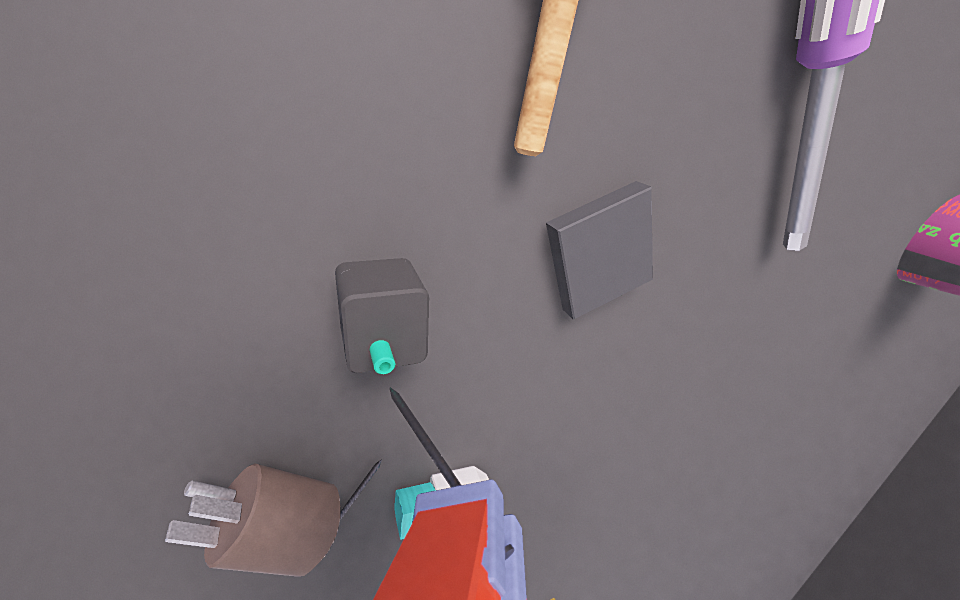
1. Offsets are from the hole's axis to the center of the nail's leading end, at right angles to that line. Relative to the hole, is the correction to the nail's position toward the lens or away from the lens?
Toward the lens

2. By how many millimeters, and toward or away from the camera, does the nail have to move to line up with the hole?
5.4 mm toward the camera.

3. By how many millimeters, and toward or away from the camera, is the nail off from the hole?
5.4 mm away from the camera.

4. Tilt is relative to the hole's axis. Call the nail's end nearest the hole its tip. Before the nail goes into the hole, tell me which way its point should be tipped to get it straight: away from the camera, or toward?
Away

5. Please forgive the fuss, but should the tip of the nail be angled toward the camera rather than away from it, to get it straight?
No

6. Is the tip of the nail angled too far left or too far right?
Too far left

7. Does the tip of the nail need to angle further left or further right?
Further right

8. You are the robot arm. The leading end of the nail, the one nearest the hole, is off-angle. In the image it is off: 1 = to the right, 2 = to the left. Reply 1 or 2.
2
